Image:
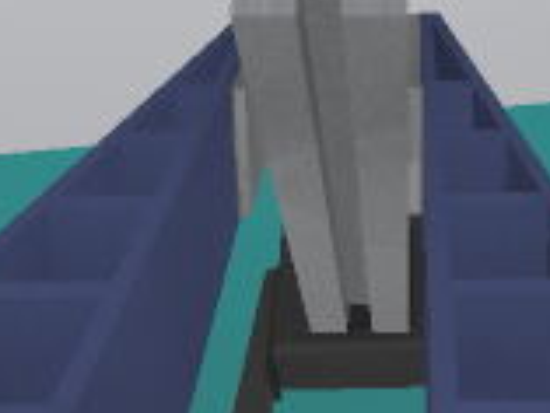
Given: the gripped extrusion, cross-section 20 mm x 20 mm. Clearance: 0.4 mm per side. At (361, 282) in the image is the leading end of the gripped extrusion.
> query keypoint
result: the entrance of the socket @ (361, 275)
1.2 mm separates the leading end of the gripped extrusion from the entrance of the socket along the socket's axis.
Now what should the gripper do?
Tilt the gripped extrusion's tail end 5 degrees away from the camera, pivoting on its leading end. Shift the gripped extrusion 2 mm away from the camera. Then push it straight in.
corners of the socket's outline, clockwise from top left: (315, 230), (409, 227), (410, 324), (310, 327)
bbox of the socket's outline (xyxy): [310, 227, 410, 327]
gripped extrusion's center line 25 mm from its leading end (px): (356, 239)
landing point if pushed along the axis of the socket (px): (361, 284)
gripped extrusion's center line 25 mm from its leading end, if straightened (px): (353, 228)
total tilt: 5 degrees
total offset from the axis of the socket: 2 mm
